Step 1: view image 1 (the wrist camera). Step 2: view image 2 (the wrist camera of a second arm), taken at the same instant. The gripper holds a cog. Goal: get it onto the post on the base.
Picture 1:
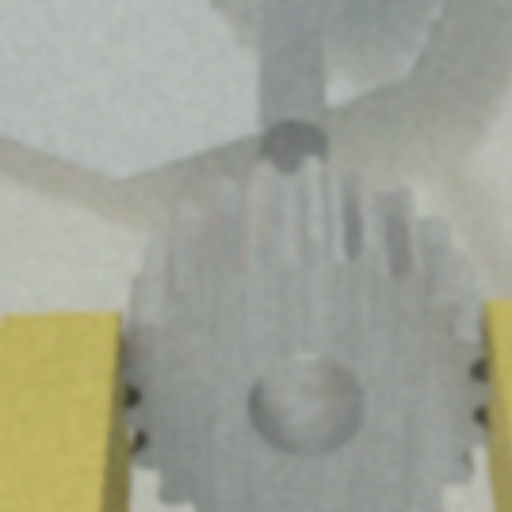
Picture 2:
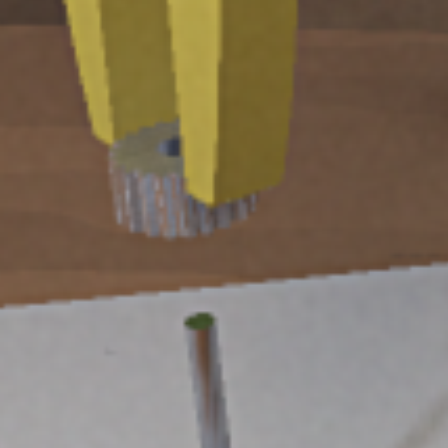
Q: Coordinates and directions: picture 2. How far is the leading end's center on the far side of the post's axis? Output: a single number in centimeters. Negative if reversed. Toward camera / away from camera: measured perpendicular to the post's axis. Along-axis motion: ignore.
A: 0.0
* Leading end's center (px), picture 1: (303, 312)
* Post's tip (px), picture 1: (293, 151)
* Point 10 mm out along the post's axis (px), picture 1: (296, 220)
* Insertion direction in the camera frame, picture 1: [0.04, -0.31, 0.95]
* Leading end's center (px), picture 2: (186, 205)
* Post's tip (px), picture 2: (200, 321)
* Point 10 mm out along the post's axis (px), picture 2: (194, 268)
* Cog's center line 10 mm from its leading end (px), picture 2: (180, 148)
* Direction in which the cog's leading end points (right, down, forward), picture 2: [0.02, 0.90, 0.44]
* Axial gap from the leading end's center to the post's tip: 2.1 cm
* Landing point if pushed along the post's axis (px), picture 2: (199, 320)
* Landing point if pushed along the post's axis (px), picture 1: (296, 151)
